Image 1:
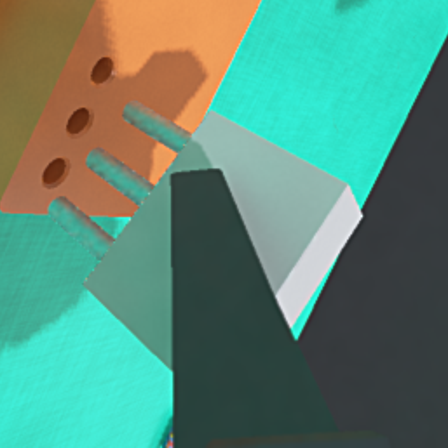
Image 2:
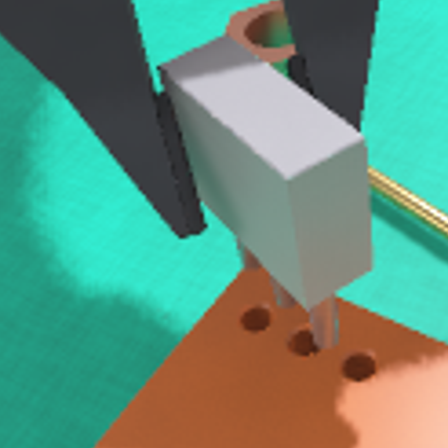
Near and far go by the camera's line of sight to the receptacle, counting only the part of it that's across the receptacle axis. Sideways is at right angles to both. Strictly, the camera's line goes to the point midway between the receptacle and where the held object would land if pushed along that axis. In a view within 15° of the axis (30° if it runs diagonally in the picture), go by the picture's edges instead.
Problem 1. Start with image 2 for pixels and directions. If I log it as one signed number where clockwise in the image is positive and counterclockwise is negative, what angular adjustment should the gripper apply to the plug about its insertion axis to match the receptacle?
-21°
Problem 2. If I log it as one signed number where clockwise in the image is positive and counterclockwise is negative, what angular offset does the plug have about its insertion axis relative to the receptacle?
21°
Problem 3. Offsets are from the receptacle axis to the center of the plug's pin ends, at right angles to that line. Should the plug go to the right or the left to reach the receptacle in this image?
The right
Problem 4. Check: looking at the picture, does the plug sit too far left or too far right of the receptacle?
Too far left
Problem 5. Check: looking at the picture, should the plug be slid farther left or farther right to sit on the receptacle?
Farther right
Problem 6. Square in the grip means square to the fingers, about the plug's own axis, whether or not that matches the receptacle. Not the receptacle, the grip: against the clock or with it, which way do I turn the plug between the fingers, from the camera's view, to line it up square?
with
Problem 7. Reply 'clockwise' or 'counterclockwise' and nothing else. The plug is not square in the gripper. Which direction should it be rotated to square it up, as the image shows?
clockwise
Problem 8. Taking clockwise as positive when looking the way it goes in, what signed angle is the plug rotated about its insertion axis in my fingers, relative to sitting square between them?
-22°
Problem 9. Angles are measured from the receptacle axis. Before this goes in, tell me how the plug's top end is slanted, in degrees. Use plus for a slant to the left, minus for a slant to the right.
-2°
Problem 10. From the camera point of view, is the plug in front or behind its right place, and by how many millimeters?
Behind, 3.8 mm
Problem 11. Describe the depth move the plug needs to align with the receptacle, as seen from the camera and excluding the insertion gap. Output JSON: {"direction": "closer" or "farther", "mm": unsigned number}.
{"direction": "closer", "mm": 3.8}
